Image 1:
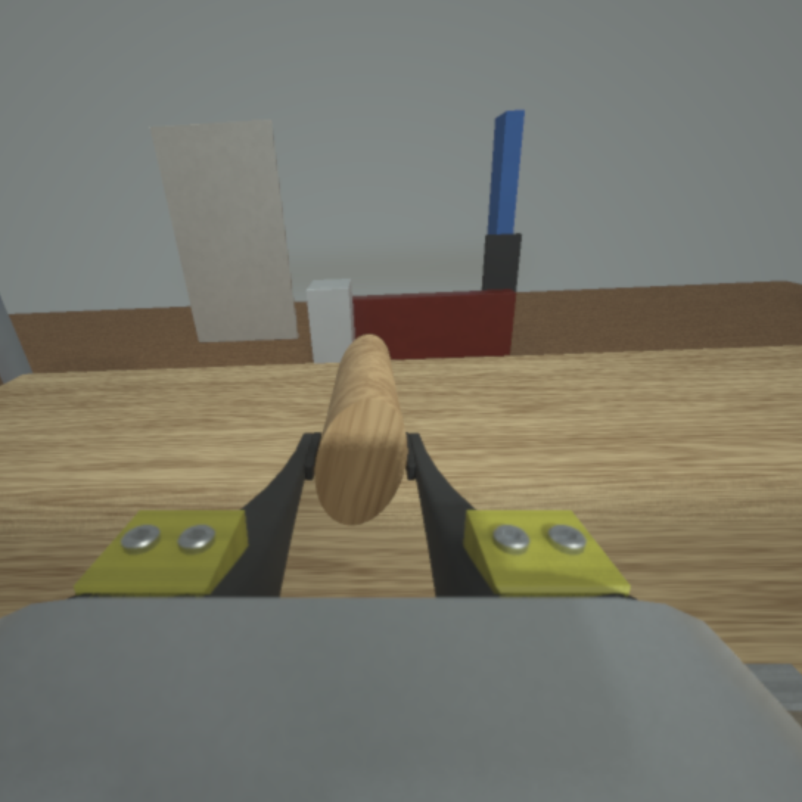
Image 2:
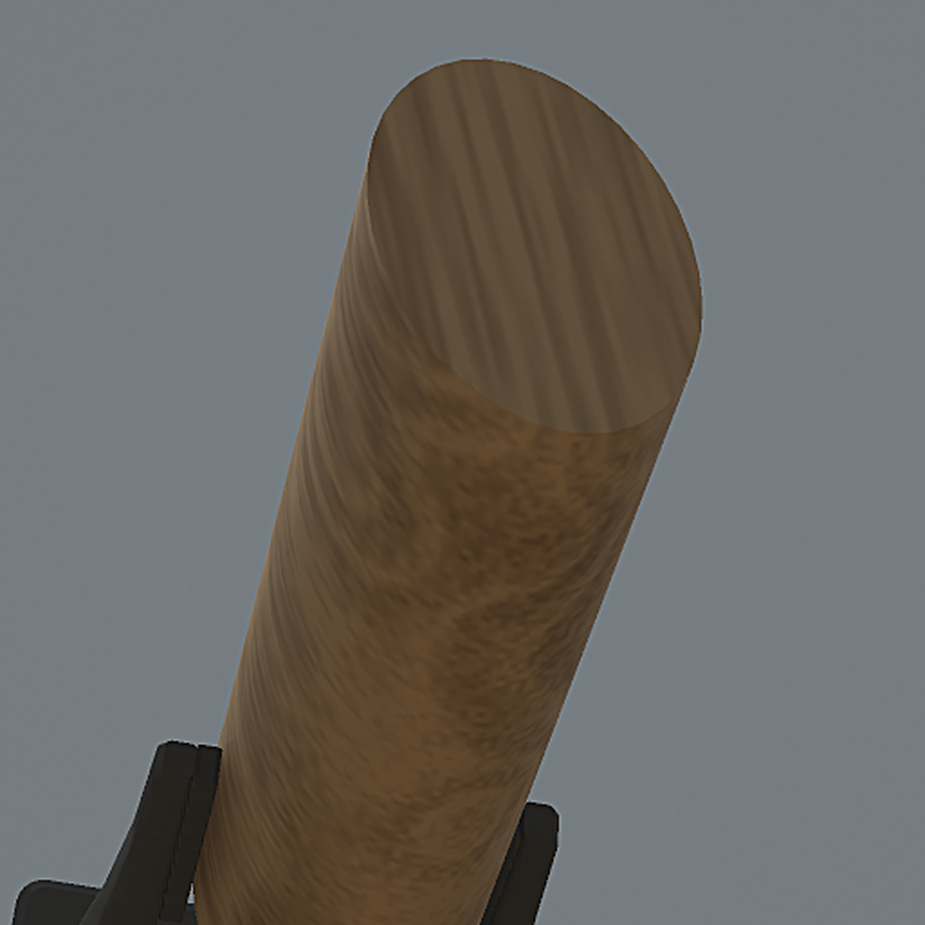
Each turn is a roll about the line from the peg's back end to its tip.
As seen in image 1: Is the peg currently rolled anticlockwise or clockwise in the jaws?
Clockwise
